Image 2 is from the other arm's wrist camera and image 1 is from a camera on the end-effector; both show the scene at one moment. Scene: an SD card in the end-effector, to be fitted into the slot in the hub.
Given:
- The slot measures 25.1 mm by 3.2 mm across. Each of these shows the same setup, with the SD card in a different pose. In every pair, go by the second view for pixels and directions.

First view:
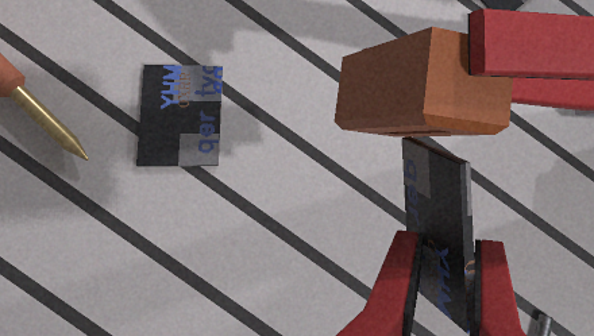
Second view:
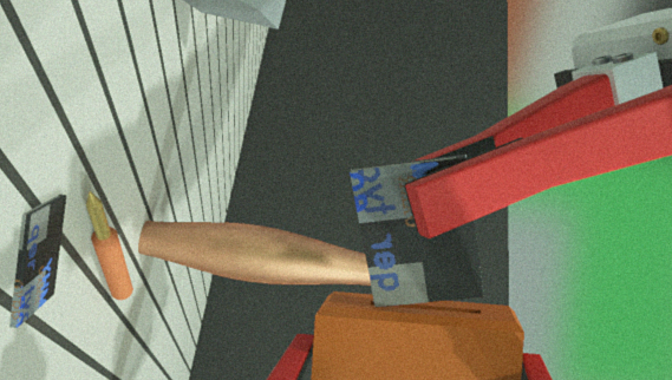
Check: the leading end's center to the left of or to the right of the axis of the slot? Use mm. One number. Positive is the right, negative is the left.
0.7
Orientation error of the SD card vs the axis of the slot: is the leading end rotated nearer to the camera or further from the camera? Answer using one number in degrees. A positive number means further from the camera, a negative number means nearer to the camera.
15.7
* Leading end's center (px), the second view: (429, 300)
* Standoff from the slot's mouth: 2.7 mm

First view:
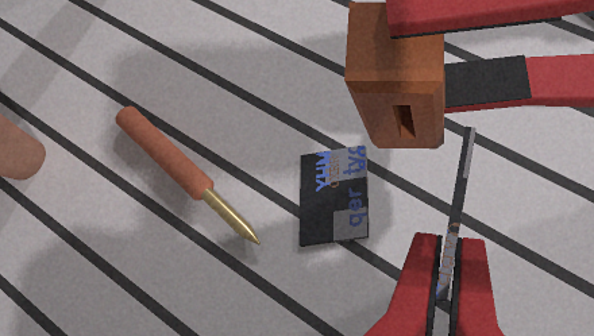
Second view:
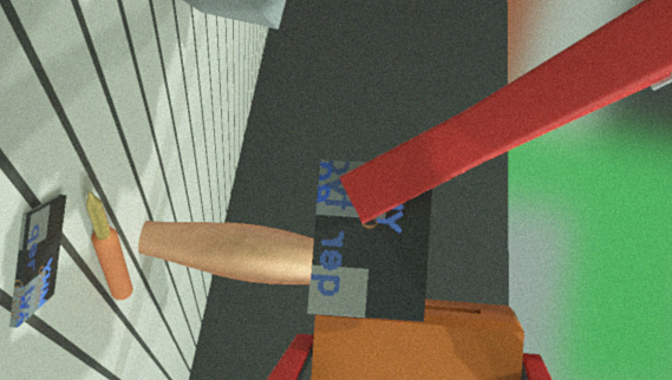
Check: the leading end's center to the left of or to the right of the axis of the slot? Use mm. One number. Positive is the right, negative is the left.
-12.7
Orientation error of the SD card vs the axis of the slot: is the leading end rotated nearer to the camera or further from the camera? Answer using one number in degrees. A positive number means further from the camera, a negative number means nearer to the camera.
-10.0
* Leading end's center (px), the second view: (365, 317)
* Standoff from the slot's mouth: 0.4 mm

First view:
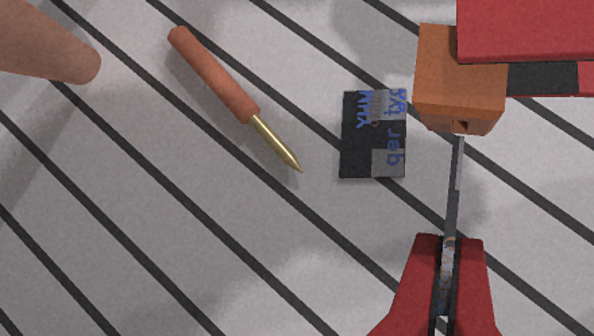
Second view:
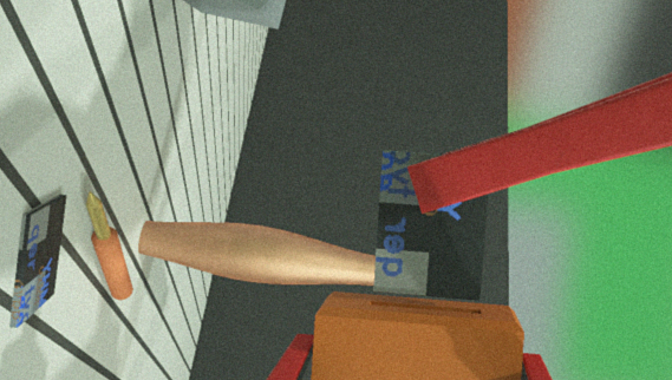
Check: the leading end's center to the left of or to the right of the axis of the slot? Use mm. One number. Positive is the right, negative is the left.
0.0
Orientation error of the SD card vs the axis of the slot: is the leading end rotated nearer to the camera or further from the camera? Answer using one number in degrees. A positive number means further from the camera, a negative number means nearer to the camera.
0.0
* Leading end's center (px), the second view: (426, 295)
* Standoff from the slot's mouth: 2.8 mm

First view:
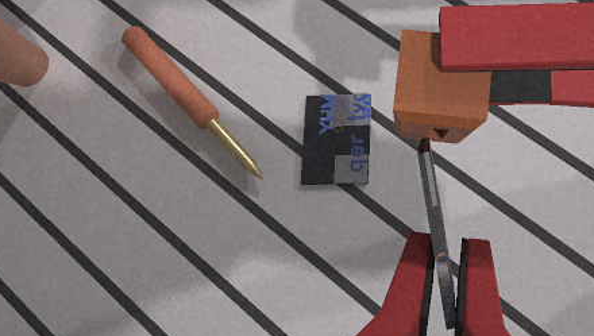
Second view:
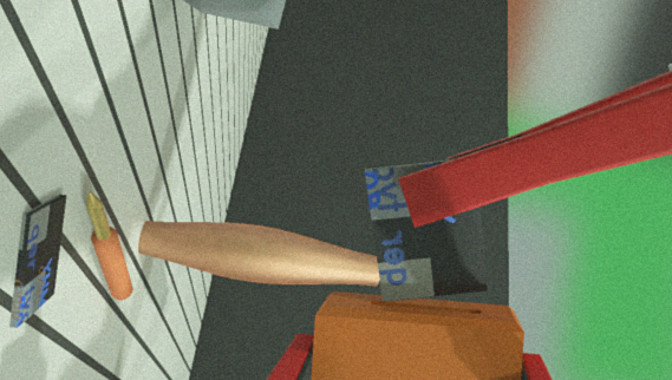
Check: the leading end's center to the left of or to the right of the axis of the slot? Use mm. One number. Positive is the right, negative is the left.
1.9
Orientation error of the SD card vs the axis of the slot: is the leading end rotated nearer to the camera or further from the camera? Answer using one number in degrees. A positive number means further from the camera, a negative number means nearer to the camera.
16.0
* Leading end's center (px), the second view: (434, 294)
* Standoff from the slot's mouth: 2.5 mm

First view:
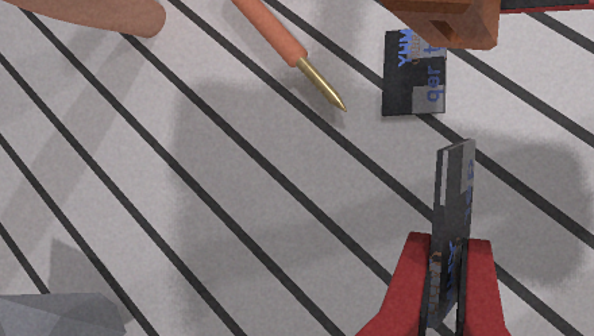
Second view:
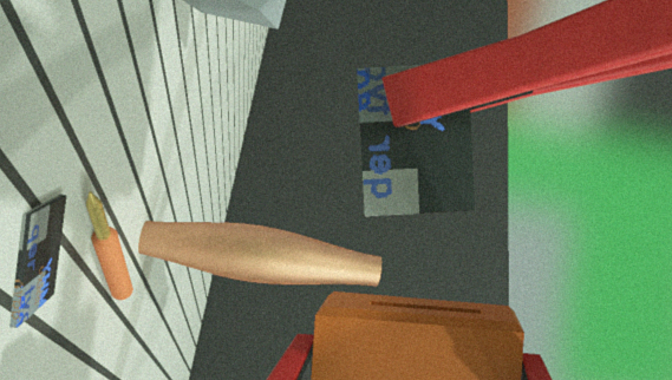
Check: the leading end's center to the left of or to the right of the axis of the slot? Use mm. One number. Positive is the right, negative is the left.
-2.8
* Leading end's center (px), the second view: (419, 213)
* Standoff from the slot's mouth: 21.7 mm
